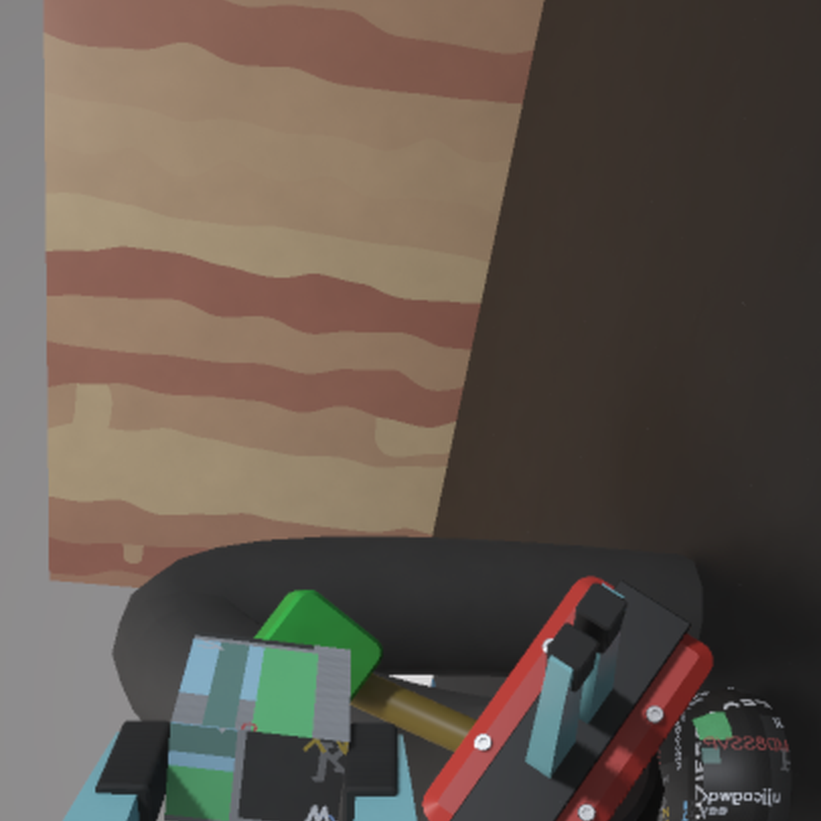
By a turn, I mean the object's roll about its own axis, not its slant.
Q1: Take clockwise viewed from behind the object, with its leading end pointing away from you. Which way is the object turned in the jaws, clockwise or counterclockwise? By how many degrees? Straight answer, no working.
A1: 7.7° clockwise

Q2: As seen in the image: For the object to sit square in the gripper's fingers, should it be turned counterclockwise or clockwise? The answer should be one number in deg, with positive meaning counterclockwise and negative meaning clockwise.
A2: 7.7

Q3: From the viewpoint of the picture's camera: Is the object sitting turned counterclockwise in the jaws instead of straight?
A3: No

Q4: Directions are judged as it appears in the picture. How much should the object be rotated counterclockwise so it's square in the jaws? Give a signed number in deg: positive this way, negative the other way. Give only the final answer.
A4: 7.7
